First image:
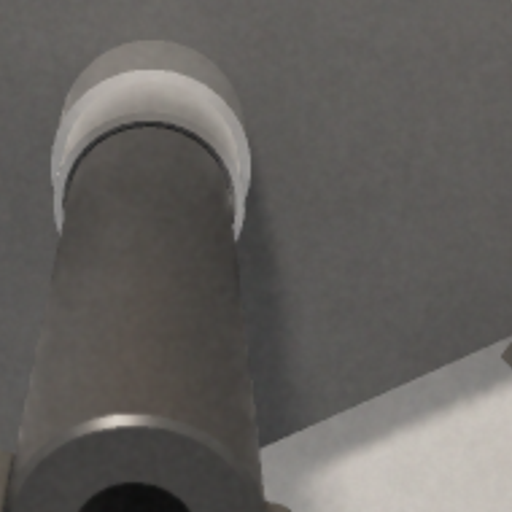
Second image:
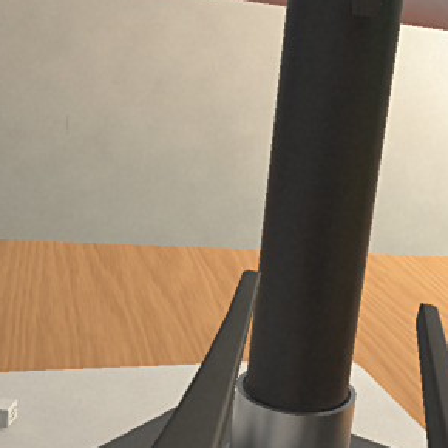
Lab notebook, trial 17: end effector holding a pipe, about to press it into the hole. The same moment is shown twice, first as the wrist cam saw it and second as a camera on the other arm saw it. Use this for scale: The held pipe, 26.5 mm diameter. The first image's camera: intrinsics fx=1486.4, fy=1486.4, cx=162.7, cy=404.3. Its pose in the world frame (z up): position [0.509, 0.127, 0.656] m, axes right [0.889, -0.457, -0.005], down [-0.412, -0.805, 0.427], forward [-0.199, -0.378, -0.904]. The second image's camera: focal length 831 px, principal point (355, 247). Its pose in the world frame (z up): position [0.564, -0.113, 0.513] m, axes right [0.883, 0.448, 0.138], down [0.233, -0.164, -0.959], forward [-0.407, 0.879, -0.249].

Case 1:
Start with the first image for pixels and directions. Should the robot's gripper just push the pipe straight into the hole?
Yes. It's lined up and straight, so guide it straight in.
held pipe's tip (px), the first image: (149, 206)
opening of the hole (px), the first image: (149, 206)
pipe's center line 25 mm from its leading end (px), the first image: (146, 259)
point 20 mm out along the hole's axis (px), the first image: (147, 246)
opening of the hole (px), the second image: (296, 387)
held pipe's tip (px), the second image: (296, 387)
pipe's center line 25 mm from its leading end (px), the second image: (308, 295)
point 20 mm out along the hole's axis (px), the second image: (306, 315)
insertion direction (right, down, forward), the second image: [-0.14, 0.96, 0.25]
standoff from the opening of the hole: 0.0002 m
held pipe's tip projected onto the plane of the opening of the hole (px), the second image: (296, 387)
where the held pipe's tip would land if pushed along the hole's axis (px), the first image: (149, 206)
